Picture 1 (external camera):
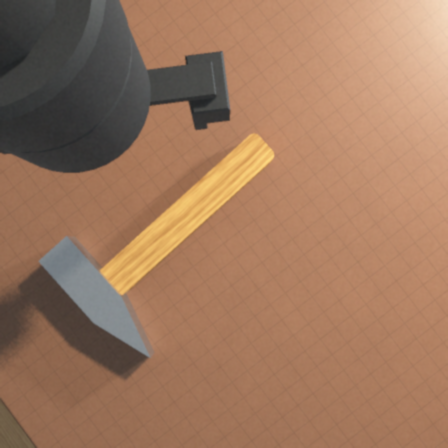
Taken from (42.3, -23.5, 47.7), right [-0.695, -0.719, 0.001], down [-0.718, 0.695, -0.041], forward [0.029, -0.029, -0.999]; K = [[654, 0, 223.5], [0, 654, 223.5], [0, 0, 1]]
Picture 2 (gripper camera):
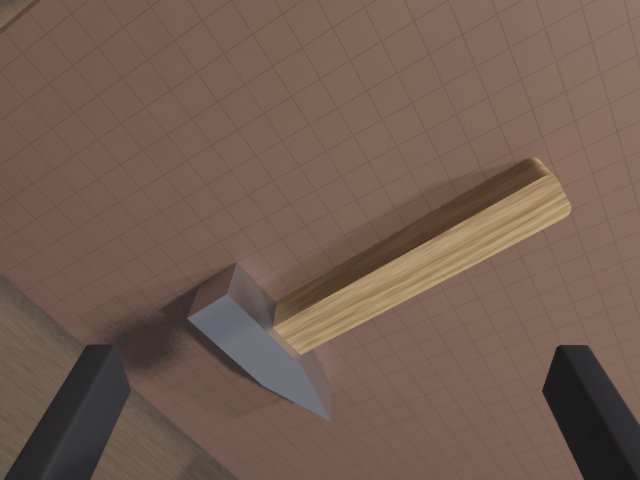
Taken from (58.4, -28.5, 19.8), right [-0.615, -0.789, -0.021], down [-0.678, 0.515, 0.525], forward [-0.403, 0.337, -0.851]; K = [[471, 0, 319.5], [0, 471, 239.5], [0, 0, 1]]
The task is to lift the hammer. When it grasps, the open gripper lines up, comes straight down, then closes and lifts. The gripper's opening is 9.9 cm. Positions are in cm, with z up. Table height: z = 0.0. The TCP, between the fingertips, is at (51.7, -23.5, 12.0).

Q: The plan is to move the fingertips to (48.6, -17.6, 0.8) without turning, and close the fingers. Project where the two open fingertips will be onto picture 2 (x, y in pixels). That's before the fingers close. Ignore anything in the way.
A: (179, 285) and (375, 284)

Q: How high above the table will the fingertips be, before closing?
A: 0.8 cm

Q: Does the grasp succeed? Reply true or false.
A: false

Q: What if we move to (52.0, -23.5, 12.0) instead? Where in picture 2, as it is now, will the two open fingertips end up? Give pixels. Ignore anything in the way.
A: (114, 362) and (543, 362)

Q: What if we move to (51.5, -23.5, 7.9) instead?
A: (178, 273) and (499, 272)

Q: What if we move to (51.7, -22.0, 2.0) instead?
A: (189, 206) and (422, 205)

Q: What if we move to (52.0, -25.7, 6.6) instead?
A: (226, 204) and (544, 202)

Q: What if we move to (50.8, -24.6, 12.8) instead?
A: (174, 397) and (631, 399)
